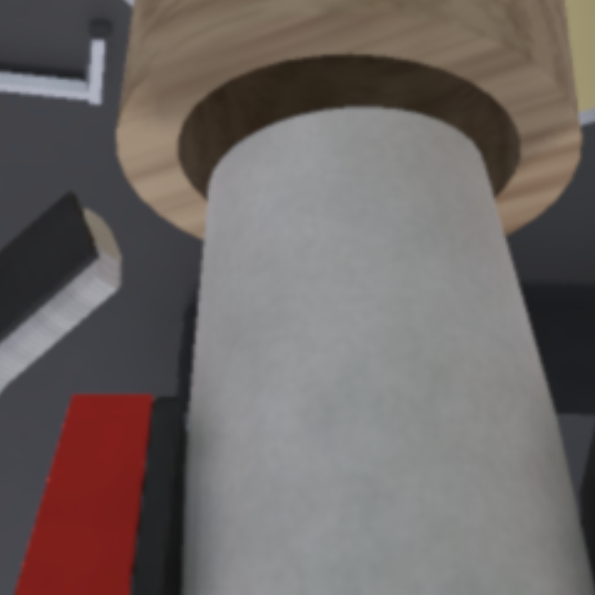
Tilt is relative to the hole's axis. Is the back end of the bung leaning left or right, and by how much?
Right, 4.9°

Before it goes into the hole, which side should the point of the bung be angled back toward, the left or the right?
It should be angled back toward the right.

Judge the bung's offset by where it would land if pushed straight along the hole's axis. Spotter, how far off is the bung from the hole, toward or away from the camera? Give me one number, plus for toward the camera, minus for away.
-3 mm

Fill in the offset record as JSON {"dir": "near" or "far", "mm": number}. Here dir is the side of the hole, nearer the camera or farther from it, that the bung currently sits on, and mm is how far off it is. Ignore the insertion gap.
{"dir": "far", "mm": 3}

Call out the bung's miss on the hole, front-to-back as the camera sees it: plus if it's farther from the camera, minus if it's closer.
+3 mm
